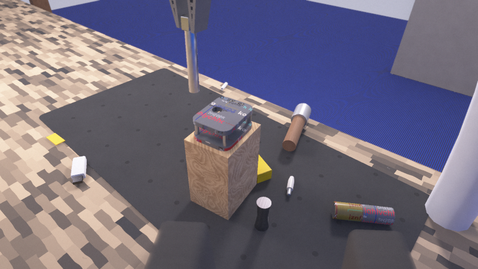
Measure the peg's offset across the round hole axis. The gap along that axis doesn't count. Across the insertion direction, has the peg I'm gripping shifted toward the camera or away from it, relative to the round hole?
It has shifted toward the camera.
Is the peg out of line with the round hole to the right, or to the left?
left
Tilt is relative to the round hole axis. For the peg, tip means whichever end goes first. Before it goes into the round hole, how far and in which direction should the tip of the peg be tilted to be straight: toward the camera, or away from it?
4° away from the camera
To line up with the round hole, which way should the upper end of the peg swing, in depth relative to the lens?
Toward the lens
